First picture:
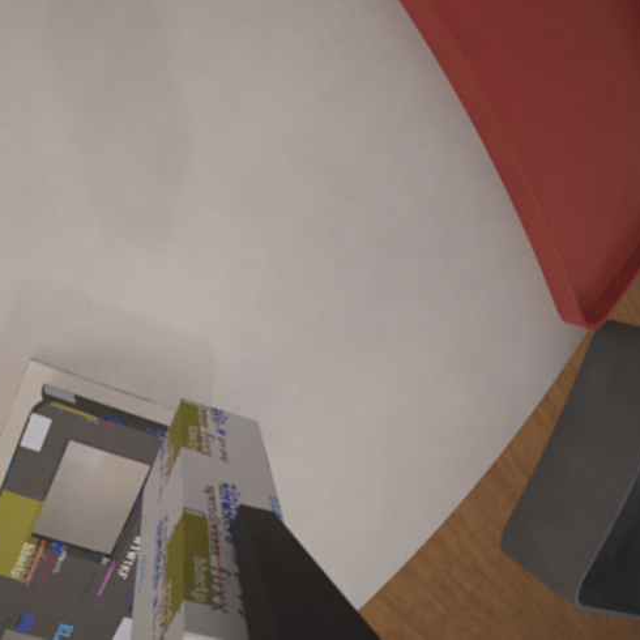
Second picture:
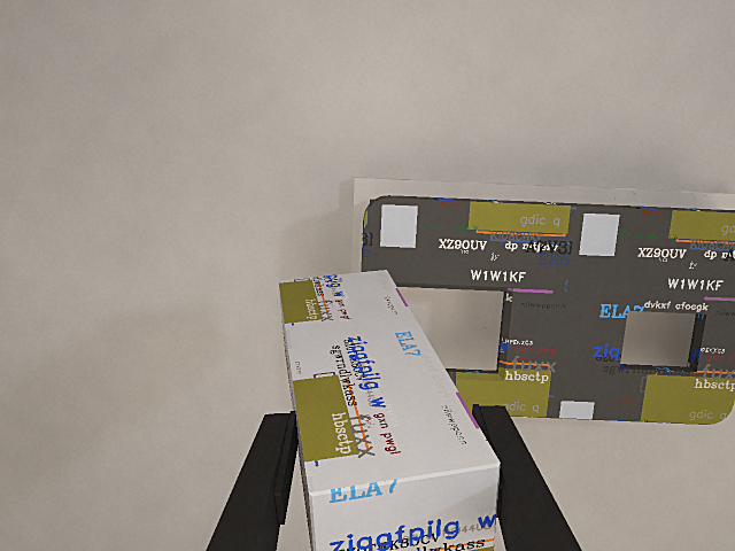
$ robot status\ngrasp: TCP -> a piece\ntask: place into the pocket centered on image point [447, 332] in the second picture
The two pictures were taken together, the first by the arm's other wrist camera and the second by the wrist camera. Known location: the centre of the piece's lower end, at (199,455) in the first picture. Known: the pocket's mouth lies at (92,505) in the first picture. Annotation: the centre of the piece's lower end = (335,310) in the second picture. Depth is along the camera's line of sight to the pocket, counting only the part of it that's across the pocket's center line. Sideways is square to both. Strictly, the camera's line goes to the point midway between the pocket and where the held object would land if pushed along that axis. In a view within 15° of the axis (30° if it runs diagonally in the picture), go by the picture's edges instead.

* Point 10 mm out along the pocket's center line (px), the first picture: (95,519)
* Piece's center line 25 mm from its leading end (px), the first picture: (203,504)
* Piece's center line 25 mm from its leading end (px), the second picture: (348,351)
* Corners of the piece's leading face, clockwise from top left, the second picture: (279,281), (385,270), (386,337), (286,349)
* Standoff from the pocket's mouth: 30 mm
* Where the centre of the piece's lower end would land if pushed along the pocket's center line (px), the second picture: (340,286)
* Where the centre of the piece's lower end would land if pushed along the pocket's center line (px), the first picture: (175,421)
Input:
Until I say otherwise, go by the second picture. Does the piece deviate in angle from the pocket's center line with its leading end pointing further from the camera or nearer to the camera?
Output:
Nearer
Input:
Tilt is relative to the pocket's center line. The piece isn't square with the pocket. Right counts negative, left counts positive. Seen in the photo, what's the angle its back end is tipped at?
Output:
-10°
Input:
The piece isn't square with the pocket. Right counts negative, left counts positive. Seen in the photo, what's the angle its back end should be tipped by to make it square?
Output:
10°
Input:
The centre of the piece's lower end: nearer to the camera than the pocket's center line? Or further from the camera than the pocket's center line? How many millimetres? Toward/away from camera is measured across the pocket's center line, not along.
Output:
21 mm nearer
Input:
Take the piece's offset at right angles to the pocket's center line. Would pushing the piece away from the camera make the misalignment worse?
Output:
No
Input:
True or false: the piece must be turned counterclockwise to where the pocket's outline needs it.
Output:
False
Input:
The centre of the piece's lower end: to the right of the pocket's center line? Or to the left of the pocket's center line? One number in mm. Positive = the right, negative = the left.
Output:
-35
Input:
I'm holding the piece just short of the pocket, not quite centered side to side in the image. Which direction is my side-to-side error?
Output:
Leftward.
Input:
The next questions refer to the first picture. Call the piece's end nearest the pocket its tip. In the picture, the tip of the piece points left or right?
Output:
right
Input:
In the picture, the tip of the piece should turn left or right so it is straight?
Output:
left
